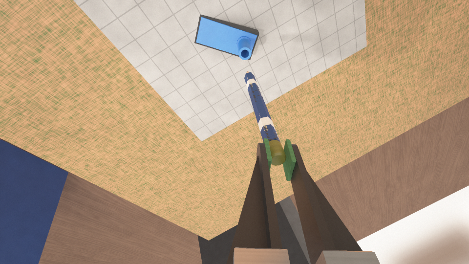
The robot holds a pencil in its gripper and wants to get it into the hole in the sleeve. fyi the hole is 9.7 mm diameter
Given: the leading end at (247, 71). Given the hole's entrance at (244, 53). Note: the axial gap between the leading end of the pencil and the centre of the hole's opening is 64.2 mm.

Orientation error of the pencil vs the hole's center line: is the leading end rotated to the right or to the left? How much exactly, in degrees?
5° left
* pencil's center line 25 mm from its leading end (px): (251, 82)
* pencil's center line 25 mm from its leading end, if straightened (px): (248, 82)
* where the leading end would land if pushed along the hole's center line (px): (245, 51)
